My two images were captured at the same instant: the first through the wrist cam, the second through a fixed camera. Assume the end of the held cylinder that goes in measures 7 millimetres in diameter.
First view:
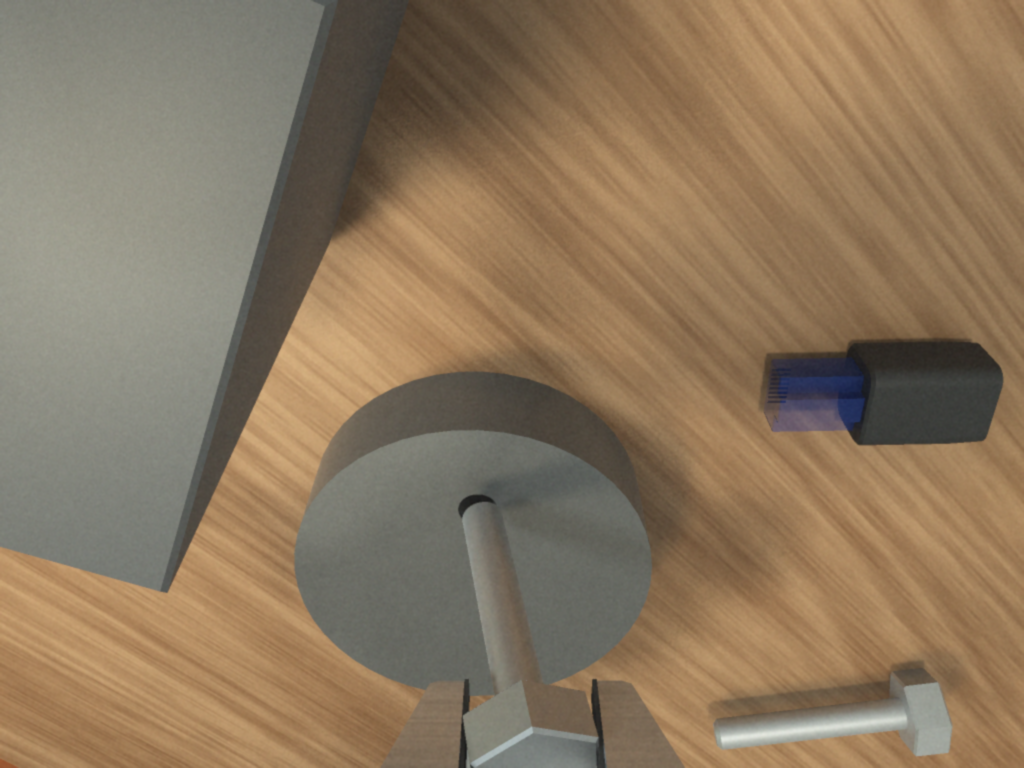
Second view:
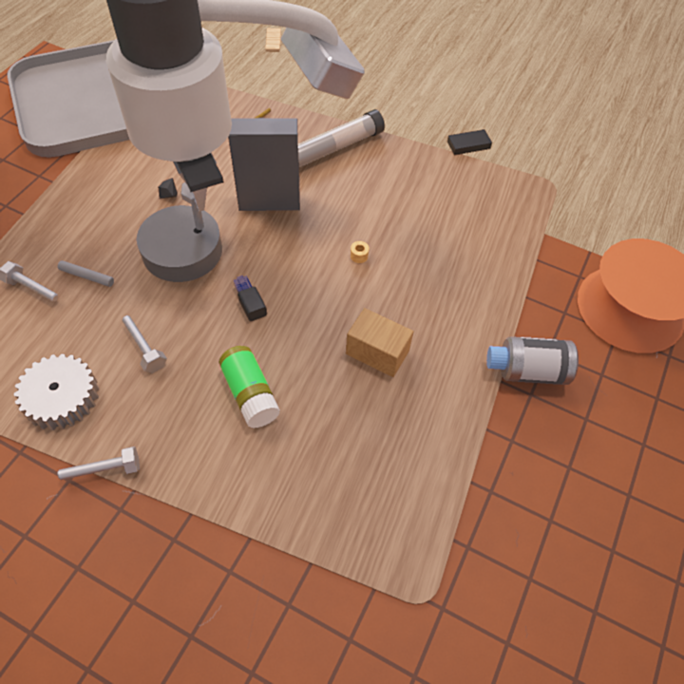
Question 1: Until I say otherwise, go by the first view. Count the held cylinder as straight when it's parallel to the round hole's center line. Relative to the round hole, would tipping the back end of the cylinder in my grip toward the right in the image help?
No
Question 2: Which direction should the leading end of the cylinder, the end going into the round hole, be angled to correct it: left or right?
right
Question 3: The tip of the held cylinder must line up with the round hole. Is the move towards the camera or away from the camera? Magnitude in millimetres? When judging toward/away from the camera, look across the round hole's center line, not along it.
away, 2.4 mm
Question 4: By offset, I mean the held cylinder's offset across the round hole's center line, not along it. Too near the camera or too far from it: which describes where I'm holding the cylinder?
Too near the camera.
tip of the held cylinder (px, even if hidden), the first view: [481, 514]
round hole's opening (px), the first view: [478, 510]
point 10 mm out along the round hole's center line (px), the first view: [476, 547]
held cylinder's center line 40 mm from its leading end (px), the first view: [521, 701]
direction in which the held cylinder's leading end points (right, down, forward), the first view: [-0.17, -0.53, 0.83]
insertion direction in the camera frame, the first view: [0.00, -0.53, 0.85]
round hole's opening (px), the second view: [197, 230]
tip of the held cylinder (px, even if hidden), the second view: [200, 226]
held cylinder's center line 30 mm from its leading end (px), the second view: [195, 205]
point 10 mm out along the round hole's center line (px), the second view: [195, 221]
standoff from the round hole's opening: 3.9 mm
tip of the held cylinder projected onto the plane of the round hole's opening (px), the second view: [200, 230]
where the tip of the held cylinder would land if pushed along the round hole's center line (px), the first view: [482, 499]
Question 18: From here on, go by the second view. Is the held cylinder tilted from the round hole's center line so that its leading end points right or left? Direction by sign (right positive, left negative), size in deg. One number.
-1
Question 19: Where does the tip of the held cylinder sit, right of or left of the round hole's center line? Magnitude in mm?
right, 2.4 mm
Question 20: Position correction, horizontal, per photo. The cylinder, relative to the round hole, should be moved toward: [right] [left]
Left
